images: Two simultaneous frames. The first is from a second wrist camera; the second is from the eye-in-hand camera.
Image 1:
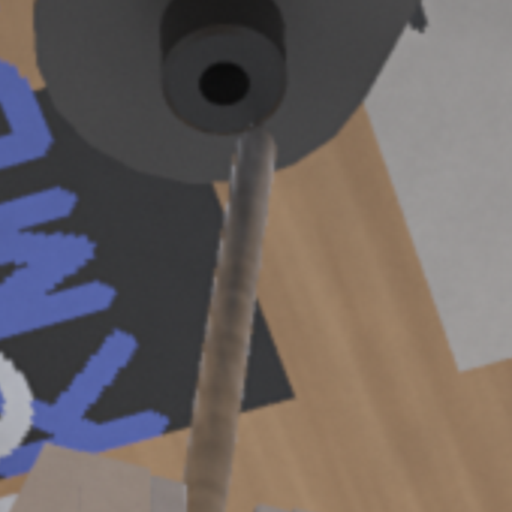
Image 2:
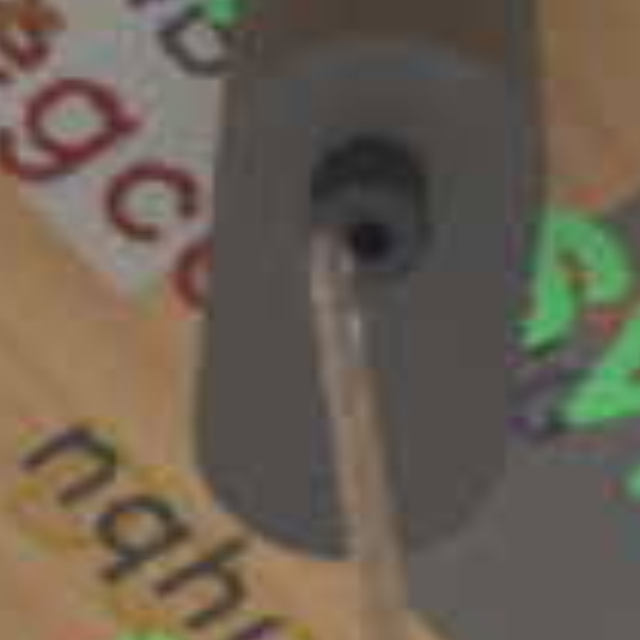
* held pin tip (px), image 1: [260, 119]
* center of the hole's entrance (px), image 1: [224, 83]
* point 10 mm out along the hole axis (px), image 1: [228, 180]
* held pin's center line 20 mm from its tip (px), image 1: [229, 323]
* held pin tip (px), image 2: [323, 221]
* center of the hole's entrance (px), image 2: [368, 240]
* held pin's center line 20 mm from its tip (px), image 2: [353, 421]
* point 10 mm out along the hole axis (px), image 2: [366, 341]
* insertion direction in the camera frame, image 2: [0.04, -0.58, 0.82]
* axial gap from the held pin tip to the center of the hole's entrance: 0.2 mm
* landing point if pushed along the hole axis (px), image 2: [323, 220]
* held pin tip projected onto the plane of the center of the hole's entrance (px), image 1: [260, 117]
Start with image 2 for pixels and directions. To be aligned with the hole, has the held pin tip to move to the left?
no
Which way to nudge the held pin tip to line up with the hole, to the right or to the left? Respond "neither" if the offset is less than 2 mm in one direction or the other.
right
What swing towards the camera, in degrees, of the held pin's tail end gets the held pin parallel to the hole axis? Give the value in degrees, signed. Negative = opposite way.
-2
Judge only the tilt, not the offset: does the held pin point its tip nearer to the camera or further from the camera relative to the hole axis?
further
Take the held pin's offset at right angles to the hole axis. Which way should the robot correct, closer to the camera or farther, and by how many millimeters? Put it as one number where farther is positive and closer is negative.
+1.3 mm
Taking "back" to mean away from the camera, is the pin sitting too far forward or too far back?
too far forward
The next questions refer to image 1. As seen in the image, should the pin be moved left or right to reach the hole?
Left
